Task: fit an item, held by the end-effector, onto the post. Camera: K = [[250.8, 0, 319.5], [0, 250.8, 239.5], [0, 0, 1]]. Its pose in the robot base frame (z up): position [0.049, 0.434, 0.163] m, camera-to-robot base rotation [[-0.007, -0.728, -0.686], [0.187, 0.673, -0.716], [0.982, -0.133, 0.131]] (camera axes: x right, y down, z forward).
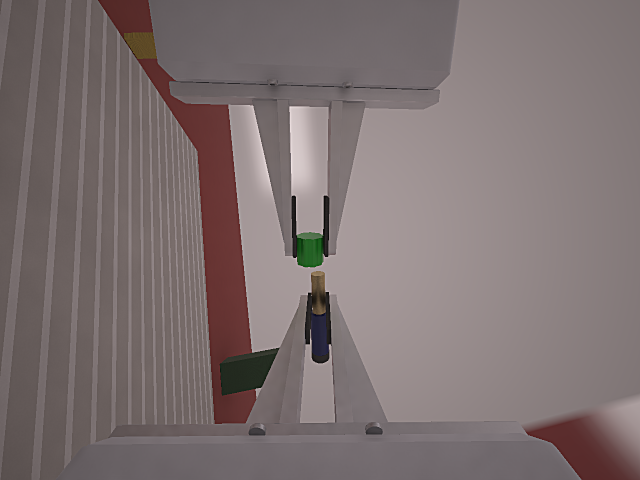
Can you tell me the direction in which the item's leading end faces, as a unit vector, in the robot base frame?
[-0.89, 0.45, -0.10]

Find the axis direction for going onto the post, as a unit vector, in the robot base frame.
[-0.86, 0.50, -0.07]

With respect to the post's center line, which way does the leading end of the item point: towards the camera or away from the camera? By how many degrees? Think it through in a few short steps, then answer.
If it were straight, the item would be seen about 72° from end-on
It's seen about 69° from end-on
Its tail end leans 72 - 69 = 3° towards the camera, so its leading end points away from the camera
So: 3 degrees away

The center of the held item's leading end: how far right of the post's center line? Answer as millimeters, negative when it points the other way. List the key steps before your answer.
Leading end at [310, 262], post at [317, 273]
Gap along the axis ≈ 6.9 mm
Pushed straight on, it lands at [310, 273]
Its miss has a component of 7.4 px left
Scale that way ≈ 1.62 px/mm
Offset = 7.4 / 1.62 = 4.6 mm
So: -4.6

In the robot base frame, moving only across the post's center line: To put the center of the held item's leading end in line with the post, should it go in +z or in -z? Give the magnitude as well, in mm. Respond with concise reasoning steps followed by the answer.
Move right ≈ 4.6 mm, along [0.00, 0.14, 0.99]
Move away from the camera ≈ -0.8 mm, along [-0.50, -0.85, 0.12]
z: 4.6 × 0.99 + -0.8 × 0.12 = 4.5 mm
So: 4.5 mm +z

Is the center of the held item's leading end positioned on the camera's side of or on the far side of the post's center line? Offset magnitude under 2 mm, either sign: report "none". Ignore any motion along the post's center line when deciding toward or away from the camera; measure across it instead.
none

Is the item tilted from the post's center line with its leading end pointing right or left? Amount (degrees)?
2 degrees left
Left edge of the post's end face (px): [310, 273]
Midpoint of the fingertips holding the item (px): [310, 254]
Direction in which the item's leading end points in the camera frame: [-0.01, 0.96, 0.28]
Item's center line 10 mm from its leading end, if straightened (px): [309, 246]
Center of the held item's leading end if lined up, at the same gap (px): [317, 262]
